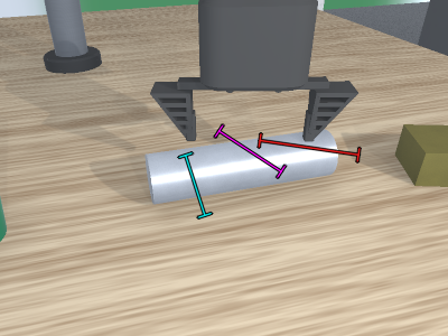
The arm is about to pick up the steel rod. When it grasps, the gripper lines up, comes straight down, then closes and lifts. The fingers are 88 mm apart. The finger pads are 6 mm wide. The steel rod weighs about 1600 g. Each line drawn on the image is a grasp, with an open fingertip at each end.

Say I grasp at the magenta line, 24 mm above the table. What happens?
It slips out of the fingers as they lift.
